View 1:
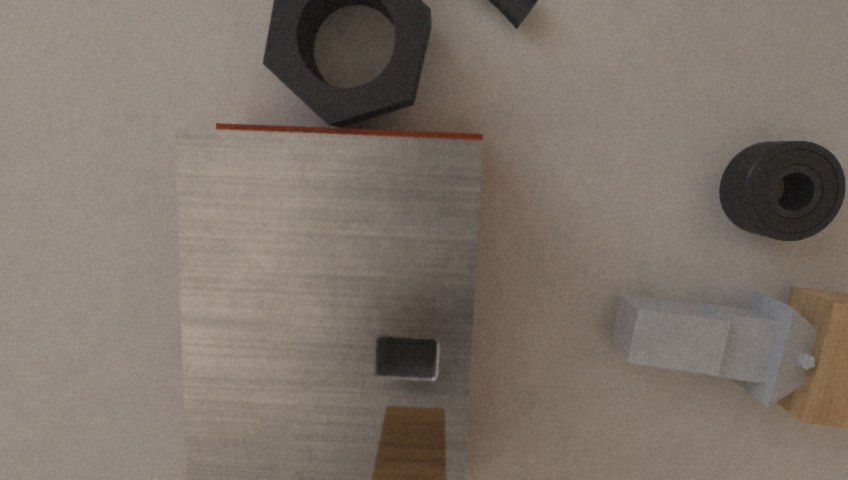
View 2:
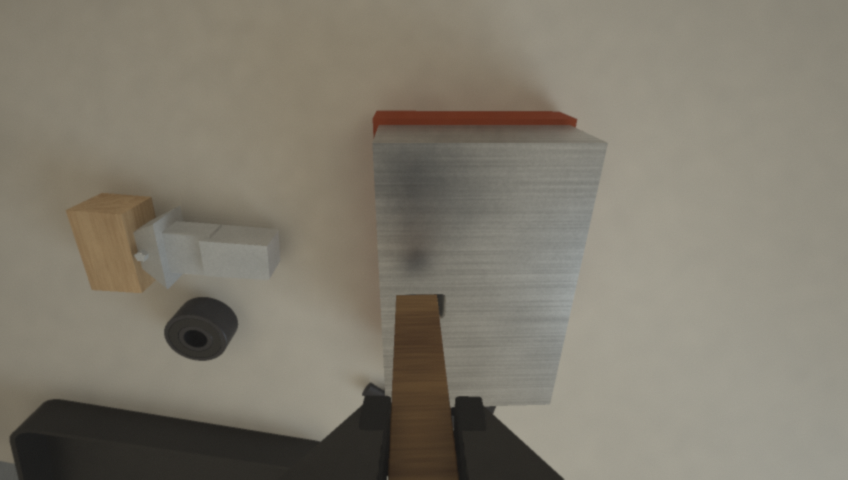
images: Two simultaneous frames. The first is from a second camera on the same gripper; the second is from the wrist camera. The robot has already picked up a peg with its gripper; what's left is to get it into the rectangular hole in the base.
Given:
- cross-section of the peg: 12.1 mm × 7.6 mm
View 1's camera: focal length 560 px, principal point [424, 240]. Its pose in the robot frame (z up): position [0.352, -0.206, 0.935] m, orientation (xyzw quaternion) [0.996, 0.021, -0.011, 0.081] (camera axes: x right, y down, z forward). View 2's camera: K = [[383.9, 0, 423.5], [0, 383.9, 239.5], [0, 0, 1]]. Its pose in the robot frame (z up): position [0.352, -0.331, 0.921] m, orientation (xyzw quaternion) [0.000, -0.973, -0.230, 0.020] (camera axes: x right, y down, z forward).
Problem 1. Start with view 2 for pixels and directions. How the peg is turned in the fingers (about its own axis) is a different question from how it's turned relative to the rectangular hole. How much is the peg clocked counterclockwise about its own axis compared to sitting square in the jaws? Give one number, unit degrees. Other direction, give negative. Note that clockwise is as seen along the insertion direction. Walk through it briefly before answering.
Across its tip, its midline runs from [396, 305] to [436, 304]
Square in the fingers, that would run from [396, 305] to [436, 304]
So it's rolled about 0°
So: 0

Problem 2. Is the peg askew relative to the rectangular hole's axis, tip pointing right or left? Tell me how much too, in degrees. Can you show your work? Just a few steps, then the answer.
Tip at [416, 305]
50 mm back along its center line: [422, 468]
If it were straight, that would be at [422, 468]
The difference has a component of 0.0 px left
At about 5.46 px/mm, that's 0.0 / 5.46 = 0.0 mm
Its rear end leans asin(0.0 / 50) = 0° that way
So: 0 degrees

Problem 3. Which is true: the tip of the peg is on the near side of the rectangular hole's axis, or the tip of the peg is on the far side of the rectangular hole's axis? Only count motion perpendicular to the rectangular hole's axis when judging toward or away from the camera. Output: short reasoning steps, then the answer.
View 2: tip at [416, 305], rectangular hole at [423, 306]
View 1: tip at [414, 424], rectangular hole at [406, 358]
Let g be the gap along the axis, d the offset away from view 2's camera, and s the offset to the right in view 2
s ≈ -2.3 mm
In view 2 it looks -0.5 mm out along the axis: 0.59 g + 0.8 d + 0.01 s = -0.5
In view 1 it looks 13.0 mm out along the axis: 0.37 g - 0.92 d + 0.14 s = 13.0
Solving: g = 12.2 mm, d = -9.6 mm
So: near side

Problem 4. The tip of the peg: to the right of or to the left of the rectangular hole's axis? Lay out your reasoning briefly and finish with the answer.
Tip at [416, 305], rectangular hole at [423, 306]
Gap along the axis ≈ 12.2 mm
Pushed straight in, it lands at [415, 283]
Its miss has a component of 6.9 px left
Scale that way ≈ 3.0 px/mm
Offset = 6.9 / 3.0 = 2.3 mm
So: left
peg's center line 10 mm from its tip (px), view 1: [412, 450]
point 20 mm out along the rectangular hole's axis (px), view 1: [400, 397]
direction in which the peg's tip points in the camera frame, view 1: [0.03, -0.16, 0.99]
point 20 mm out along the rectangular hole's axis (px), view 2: [426, 347]
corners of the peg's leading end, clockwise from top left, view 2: [395, 295], [437, 294], [436, 315], [396, 315]
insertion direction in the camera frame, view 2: [-0.04, -0.45, 0.89]
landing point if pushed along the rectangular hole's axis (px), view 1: [416, 398]

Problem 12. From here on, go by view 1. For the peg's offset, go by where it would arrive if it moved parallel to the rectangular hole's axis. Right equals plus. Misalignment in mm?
3.4 mm

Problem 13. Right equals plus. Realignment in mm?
-3.4 mm

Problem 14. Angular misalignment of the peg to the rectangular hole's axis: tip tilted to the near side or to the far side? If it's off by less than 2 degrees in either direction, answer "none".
none
